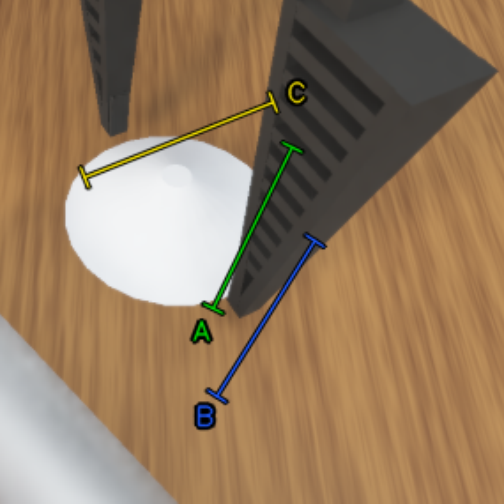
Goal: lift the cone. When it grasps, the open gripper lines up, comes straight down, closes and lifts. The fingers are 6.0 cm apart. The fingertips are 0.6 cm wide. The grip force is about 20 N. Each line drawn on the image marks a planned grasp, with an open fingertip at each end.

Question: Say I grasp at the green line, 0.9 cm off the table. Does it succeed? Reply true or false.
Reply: false
